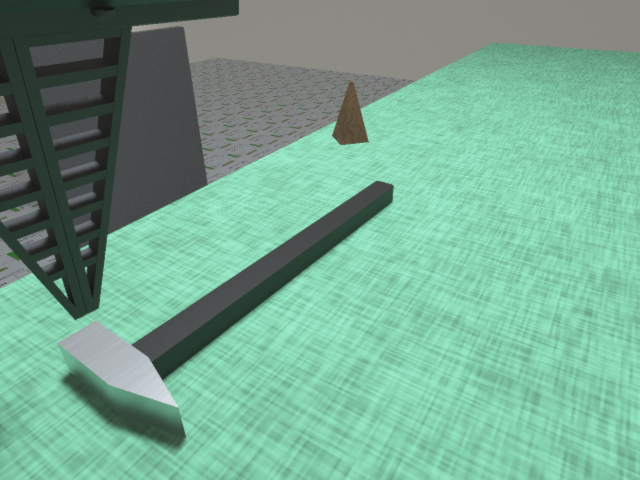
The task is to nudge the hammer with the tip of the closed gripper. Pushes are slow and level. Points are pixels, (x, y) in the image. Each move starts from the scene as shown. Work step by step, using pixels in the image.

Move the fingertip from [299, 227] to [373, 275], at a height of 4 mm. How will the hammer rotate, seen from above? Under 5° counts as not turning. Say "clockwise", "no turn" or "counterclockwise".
Center of mass: [159, 345]
Looking along the push, its line passes 136 mm left of the center of mass.
Pushing on the left turns it clockwise.
Answer: clockwise

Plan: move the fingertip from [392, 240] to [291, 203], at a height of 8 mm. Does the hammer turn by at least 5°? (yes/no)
Center of mass: [159, 345]
Looking along the push, its line passes 167 mm right of the center of mass.
Pushing on the right turns it counterclockwise.
Answer: yes

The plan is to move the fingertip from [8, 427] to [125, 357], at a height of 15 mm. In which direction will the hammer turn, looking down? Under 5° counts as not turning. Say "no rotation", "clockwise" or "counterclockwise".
Center of mass: [159, 345]
The line of the push goes through the center of mass.
That leaves almost no lever to turn it.
Answer: no rotation

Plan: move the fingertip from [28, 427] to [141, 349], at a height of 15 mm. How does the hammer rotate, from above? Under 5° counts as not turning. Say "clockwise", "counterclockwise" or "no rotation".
Center of mass: [159, 345]
The line of the push goes through the center of mass.
That leaves almost no lever to turn it.
Answer: no rotation

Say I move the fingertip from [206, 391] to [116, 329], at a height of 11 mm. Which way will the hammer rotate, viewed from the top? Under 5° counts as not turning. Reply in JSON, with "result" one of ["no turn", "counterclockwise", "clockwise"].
Center of mass: [159, 345]
Looking along the push, its line passes 6 mm left of the center of mass.
Pushing on the left turns it clockwise.
Answer: {"result": "clockwise"}

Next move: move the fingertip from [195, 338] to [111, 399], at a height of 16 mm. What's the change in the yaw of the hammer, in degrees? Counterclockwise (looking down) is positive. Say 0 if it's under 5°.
Center of mass: [159, 345]
Looking along the push, its line passes 16 mm left of the center of mass.
Pushing on the left turns it clockwise.
Answer: -17

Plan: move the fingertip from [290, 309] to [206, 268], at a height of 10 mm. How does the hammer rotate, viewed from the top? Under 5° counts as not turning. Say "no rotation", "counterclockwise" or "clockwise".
Center of mass: [159, 345]
Looking along the push, its line passes 62 mm right of the center of mass.
Pushing on the right turns it counterclockwise.
Answer: counterclockwise

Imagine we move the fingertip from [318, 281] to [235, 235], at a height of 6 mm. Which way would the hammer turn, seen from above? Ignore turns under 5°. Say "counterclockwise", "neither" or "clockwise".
Center of mass: [159, 345]
Looking along the push, its line passes 100 mm right of the center of mass.
Pushing on the right turns it counterclockwise.
Answer: counterclockwise
